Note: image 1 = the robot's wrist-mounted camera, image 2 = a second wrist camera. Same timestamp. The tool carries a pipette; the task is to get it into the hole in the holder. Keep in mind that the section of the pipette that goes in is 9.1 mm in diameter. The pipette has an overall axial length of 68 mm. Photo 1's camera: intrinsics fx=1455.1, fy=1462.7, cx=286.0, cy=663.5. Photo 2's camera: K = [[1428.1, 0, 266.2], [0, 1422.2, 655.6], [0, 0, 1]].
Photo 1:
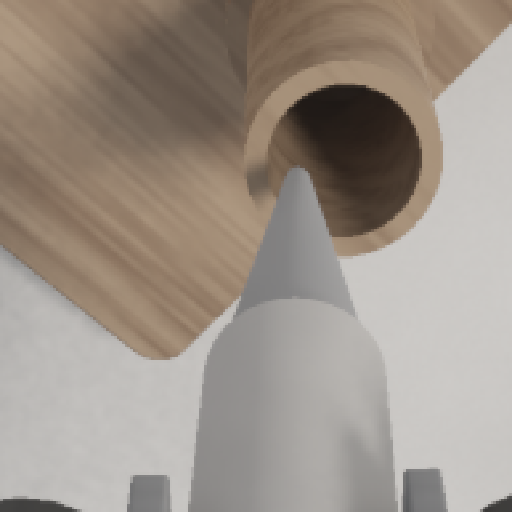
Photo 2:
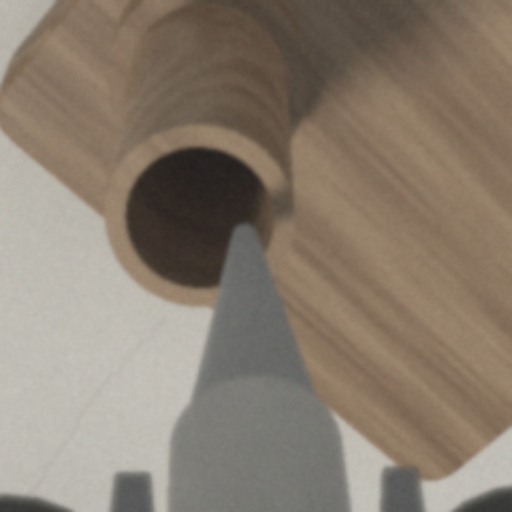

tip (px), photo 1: (297, 179)
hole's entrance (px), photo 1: (343, 163)
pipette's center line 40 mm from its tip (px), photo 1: (293, 475)
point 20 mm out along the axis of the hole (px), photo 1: (356, 285)
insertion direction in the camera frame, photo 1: [-0.01, -0.65, 0.76]
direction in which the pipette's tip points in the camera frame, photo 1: [0.01, -0.64, 0.77]
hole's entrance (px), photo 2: (199, 220)
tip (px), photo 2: (244, 235)
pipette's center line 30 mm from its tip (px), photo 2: (255, 449)
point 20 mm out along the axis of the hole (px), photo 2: (192, 343)
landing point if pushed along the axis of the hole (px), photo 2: (244, 219)
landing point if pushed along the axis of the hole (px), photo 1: (296, 164)

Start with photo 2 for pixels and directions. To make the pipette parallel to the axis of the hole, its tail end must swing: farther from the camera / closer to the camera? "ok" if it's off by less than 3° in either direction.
ok

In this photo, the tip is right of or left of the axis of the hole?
right

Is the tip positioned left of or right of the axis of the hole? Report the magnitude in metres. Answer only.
right, 0.0035 m

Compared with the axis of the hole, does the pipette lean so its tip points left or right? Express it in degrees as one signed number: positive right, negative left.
-1

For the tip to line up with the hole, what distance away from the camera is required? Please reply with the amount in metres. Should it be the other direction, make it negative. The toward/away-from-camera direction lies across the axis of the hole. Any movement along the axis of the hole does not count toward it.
0.0002
